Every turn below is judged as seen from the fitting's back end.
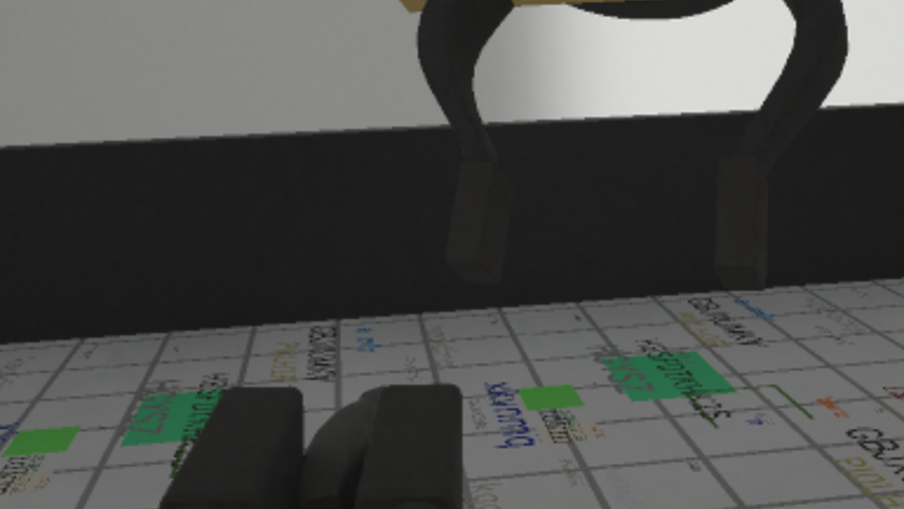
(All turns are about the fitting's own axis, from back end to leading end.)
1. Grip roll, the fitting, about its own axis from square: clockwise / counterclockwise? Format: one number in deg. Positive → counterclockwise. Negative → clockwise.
17
